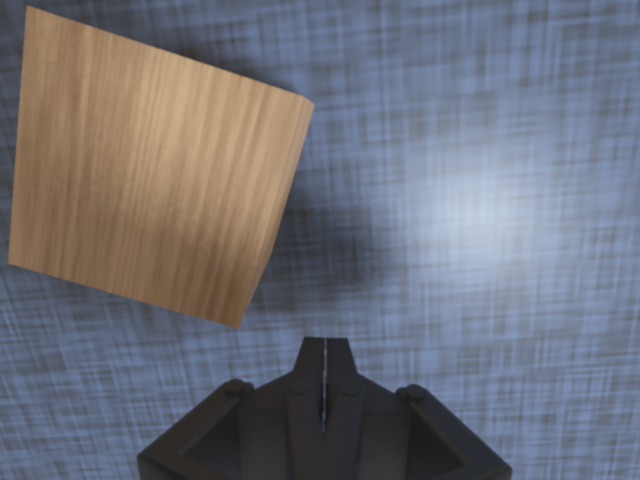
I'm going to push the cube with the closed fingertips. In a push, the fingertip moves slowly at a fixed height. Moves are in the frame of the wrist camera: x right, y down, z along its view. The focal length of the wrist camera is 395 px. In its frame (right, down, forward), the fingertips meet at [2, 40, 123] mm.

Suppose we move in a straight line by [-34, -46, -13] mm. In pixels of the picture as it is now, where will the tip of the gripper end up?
[203, 218]

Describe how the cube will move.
It slides, and turns clockwise by about 10° (seen from above).

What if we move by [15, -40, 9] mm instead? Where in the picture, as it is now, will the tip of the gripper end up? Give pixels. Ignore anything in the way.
[369, 240]

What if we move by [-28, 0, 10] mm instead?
[240, 359]

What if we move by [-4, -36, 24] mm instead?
[312, 248]

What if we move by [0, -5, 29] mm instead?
[324, 330]

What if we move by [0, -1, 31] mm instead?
[324, 339]
